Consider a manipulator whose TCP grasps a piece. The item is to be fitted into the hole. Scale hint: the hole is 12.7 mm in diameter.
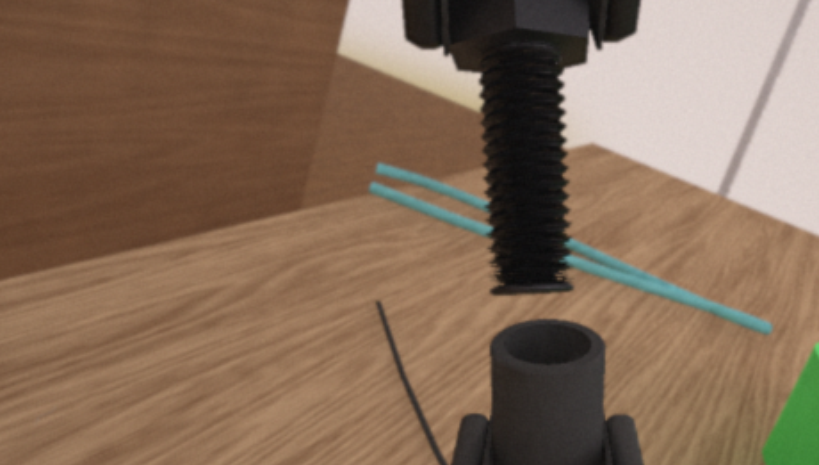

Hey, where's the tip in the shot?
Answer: [532, 293]
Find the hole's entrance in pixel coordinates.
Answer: [547, 343]
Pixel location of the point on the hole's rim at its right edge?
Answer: [591, 343]
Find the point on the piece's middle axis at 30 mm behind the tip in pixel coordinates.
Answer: [521, 74]
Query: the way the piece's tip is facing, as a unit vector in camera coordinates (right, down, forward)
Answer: [0.05, 1.00, -0.03]
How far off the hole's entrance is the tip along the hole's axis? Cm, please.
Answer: 0.97 cm
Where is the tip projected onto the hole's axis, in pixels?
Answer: [548, 281]
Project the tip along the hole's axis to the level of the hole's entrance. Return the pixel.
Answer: [532, 355]
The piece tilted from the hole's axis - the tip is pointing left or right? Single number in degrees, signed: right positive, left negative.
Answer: +3
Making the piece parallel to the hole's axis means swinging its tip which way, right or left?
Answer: left
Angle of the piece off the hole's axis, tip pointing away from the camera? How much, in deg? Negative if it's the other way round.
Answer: -27
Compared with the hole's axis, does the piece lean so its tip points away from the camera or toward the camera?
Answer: toward
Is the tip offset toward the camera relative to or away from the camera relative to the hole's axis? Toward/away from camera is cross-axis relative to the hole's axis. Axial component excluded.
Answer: toward
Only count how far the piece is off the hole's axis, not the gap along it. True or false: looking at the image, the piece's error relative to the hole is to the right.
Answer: False
